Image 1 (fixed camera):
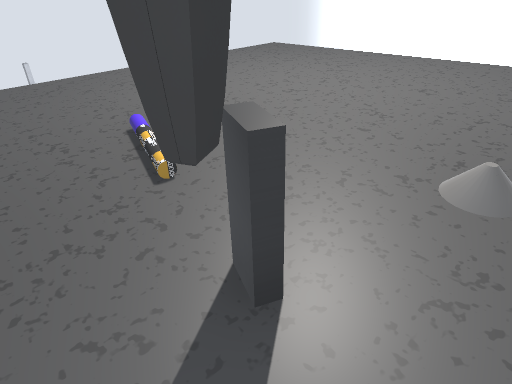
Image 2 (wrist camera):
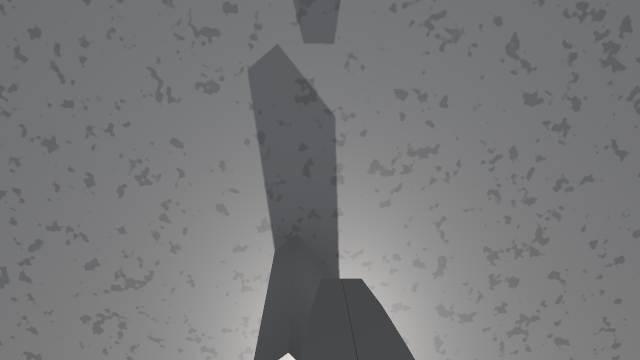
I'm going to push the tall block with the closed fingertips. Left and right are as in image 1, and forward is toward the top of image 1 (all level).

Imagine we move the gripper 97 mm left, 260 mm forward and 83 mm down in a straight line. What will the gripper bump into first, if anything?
The marker
